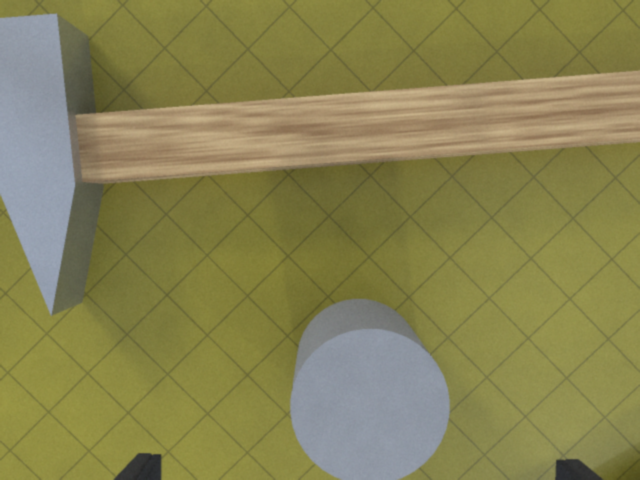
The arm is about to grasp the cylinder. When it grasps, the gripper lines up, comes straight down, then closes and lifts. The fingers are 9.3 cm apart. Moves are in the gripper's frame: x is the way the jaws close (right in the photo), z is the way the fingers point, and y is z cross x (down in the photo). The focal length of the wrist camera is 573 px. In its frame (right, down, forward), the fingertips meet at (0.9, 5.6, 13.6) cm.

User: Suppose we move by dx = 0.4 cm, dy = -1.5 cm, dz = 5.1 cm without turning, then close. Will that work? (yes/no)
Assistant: yes
